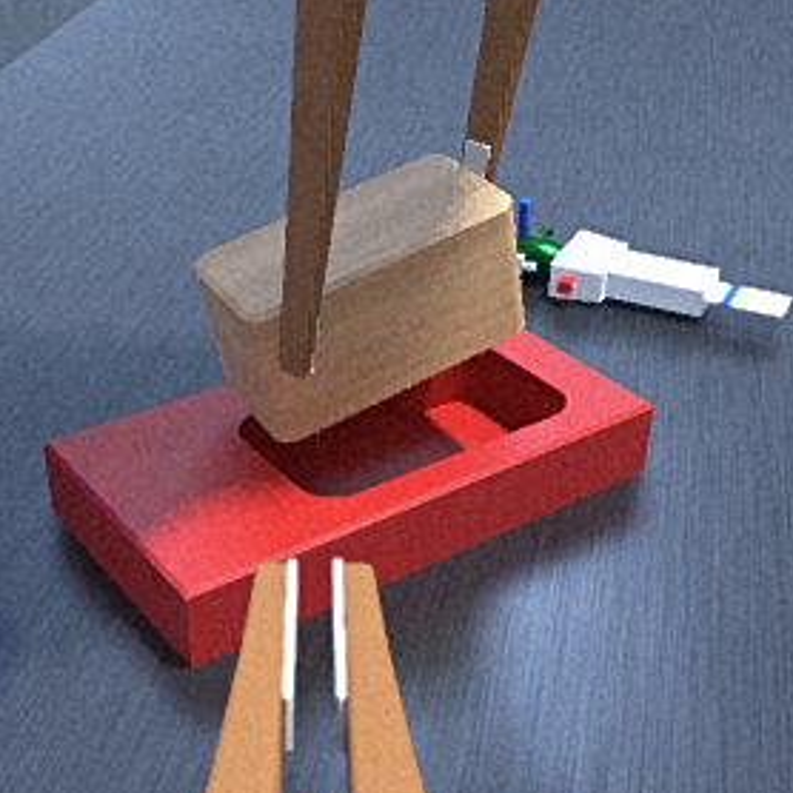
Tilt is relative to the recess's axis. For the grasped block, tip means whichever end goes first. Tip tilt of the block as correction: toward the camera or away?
As correction, the tip should be tilted 7° toward the camera.

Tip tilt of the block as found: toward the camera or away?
As found, the tip is tilted 7° away from the camera.

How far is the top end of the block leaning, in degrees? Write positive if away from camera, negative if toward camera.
-7°

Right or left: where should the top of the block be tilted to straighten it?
right

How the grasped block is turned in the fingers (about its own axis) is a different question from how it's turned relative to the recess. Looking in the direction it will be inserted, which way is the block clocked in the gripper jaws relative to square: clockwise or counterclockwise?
Clockwise

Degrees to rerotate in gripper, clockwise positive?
-30°

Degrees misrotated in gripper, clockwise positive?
+30°

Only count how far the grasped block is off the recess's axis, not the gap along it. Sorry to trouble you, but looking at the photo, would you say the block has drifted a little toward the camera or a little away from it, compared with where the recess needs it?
away

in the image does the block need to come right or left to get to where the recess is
right

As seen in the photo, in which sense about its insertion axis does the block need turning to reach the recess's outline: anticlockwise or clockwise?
anticlockwise

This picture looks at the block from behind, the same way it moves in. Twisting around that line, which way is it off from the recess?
Clockwise.
